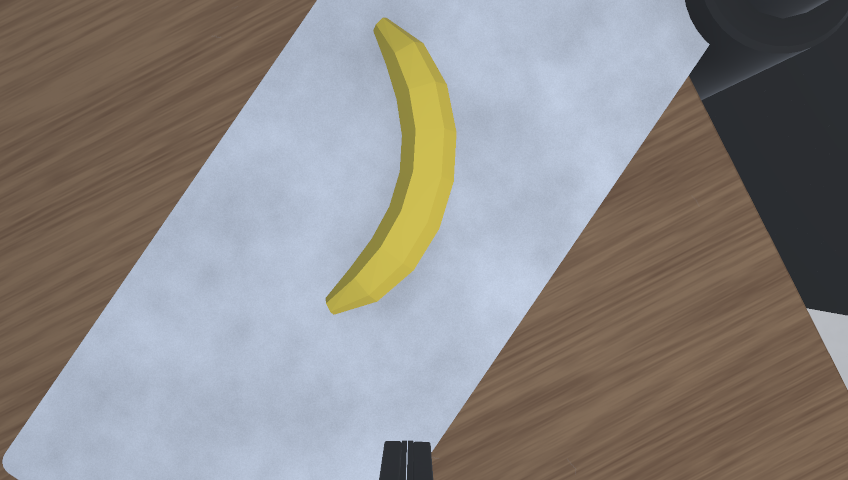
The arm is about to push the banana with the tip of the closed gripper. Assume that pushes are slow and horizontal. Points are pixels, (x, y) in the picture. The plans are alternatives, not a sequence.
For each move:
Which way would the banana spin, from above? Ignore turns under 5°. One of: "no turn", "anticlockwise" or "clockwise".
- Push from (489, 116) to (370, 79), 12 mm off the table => anticlockwise
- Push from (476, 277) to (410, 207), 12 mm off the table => clockwise
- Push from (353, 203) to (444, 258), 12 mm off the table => anticlockwise
